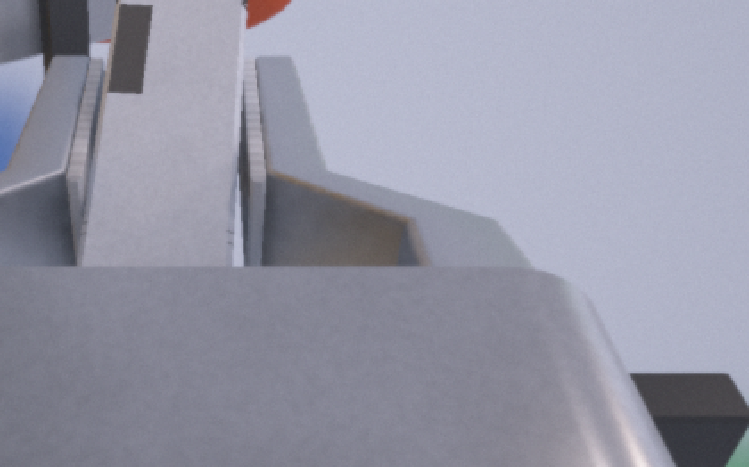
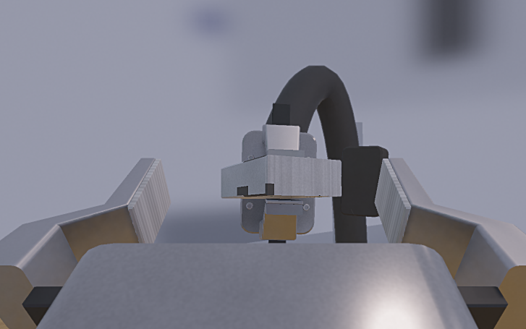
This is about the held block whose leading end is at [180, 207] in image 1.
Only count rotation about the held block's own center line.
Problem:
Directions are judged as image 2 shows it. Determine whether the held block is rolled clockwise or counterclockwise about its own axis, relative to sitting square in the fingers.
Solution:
Counterclockwise
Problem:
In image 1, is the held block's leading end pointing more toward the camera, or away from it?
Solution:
Away
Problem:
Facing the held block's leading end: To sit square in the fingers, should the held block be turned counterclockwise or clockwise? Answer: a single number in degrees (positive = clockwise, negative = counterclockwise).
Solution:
4
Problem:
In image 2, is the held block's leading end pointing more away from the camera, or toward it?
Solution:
Toward
